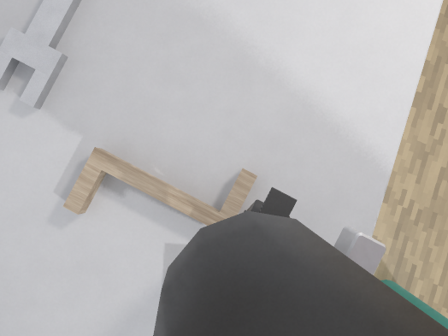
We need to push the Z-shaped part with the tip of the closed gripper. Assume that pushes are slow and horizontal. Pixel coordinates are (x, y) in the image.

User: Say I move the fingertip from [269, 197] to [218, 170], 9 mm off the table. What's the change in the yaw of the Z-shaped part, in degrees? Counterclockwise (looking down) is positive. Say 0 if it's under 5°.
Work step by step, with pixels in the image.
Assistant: In the image, it goes mostly left.
The center of mass is at [162, 190].
The push's line passes above the center of mass.
Pushing left, above the center of mass, turns it counterclockwise.
Answer: 11
